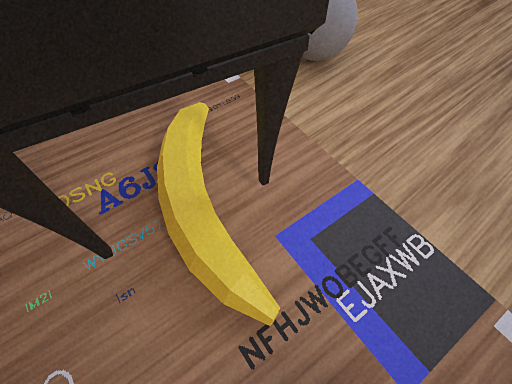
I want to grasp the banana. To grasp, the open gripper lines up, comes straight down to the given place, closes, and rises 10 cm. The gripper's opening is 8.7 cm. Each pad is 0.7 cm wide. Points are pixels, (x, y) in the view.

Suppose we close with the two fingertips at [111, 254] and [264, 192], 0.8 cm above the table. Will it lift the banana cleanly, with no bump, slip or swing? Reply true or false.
true
